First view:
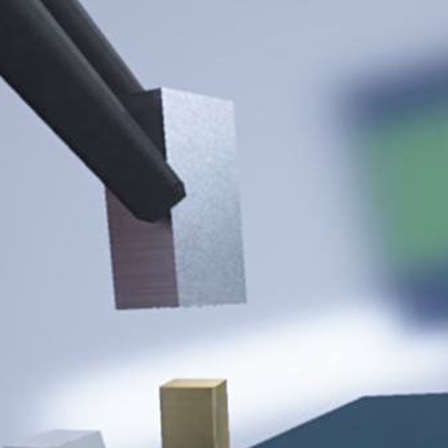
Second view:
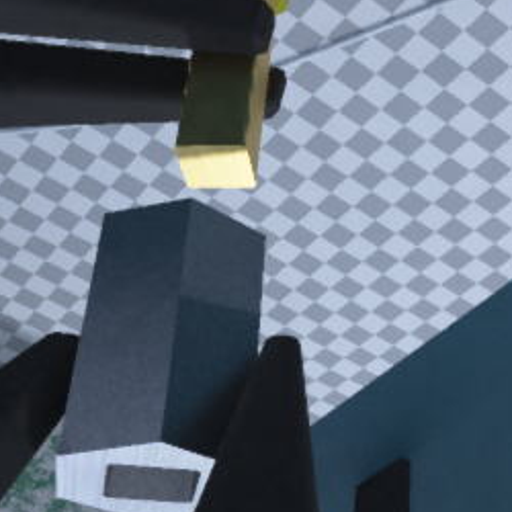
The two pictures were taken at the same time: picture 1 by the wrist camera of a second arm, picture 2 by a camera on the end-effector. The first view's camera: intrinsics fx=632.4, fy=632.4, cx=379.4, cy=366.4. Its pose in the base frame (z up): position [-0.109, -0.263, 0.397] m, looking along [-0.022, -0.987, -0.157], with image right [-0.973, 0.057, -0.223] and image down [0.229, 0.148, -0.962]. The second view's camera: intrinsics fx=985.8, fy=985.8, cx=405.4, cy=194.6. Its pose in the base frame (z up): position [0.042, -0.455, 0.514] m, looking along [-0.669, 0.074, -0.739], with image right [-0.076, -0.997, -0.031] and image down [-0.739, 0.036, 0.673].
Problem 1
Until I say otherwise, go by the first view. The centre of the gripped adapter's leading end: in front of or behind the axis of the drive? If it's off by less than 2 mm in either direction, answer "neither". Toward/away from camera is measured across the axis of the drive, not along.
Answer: in front
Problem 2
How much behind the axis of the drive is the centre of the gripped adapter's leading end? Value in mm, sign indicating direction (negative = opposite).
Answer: -4
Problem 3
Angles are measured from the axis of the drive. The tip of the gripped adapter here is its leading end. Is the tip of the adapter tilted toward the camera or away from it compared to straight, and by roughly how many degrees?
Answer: Toward the camera, 3°
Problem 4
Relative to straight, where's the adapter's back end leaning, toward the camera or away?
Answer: It's leaning away from the camera.
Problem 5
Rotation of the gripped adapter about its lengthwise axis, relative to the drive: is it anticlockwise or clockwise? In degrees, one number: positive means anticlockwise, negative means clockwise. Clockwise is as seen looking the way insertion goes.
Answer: -17
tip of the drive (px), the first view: (194, 381)
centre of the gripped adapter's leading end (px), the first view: (185, 307)
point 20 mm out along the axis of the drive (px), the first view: (190, 293)
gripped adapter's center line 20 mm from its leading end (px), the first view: (178, 214)
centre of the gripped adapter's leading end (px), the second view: (182, 248)
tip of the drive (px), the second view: (216, 167)
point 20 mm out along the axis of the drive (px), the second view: (202, 262)
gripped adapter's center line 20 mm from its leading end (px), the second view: (168, 353)
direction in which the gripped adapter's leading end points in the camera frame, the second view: [-0.03, -0.79, 0.61]
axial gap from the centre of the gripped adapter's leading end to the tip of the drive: 17 mm
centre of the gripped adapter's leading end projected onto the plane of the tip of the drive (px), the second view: (195, 167)
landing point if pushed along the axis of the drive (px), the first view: (189, 384)
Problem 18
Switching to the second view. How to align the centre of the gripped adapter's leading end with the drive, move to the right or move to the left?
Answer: right
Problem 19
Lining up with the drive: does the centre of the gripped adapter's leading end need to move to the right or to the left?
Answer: right
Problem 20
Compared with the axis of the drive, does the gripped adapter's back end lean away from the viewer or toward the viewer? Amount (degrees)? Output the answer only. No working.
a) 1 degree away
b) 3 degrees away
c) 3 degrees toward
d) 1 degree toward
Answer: c
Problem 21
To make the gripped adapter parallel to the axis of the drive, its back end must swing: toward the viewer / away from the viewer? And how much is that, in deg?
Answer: 3 degrees away
